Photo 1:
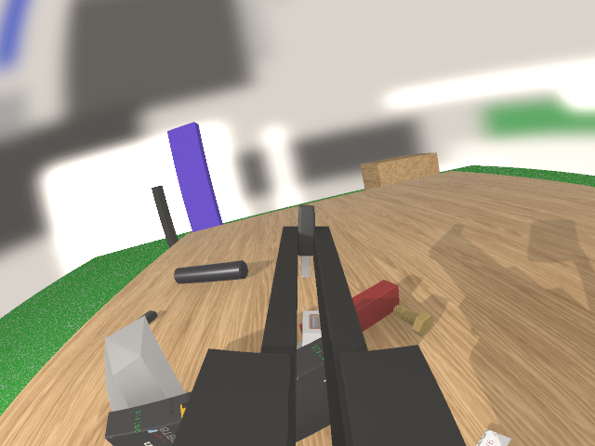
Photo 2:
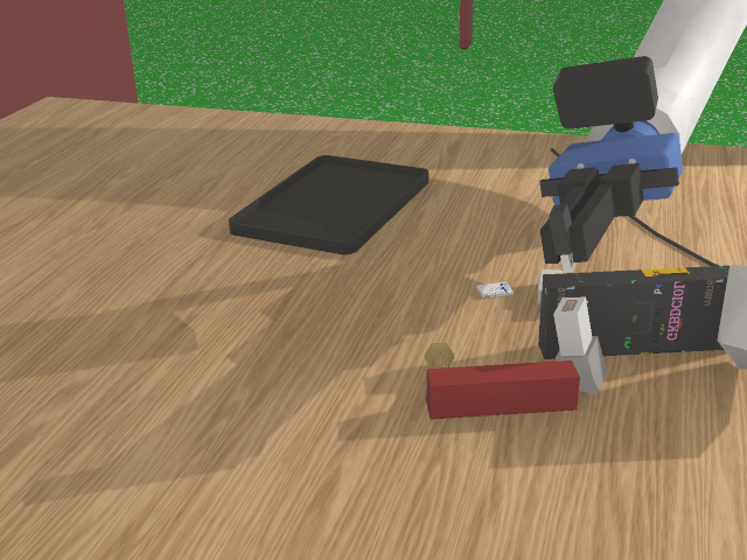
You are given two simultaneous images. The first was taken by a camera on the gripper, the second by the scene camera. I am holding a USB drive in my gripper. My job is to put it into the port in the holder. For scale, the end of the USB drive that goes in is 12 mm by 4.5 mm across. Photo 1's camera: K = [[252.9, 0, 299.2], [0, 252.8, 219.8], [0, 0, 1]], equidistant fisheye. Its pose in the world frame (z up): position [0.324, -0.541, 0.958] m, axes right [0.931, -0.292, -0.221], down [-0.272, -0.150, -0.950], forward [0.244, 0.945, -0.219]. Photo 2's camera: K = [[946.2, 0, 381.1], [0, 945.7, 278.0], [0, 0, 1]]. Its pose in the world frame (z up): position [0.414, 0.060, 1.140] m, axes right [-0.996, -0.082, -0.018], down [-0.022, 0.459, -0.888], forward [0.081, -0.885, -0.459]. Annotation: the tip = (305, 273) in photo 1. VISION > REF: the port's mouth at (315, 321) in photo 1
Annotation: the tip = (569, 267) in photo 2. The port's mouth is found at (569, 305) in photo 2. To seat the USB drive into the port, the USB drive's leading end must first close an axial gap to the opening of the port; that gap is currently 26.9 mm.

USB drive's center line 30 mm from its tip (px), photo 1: (306, 218)
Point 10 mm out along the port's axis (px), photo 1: (315, 306)
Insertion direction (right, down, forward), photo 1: [-0.01, 0.97, 0.23]
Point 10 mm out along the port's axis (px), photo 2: (567, 290)
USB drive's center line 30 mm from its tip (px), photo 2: (560, 220)
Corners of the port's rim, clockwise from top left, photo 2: (568, 300), (576, 300), (571, 310), (563, 310)
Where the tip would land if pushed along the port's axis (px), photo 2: (577, 310)
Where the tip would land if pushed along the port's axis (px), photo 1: (304, 314)
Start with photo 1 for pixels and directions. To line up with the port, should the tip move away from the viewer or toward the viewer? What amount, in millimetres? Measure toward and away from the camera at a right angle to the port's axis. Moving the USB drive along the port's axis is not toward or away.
Toward, 6.5 mm
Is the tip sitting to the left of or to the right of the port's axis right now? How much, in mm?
Left, 6.1 mm
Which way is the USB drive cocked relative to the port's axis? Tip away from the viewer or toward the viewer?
Toward
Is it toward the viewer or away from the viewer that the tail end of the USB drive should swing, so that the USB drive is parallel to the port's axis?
Toward
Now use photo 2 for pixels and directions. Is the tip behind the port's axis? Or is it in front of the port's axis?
In front
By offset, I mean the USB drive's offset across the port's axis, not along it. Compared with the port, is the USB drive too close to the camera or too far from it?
Too close
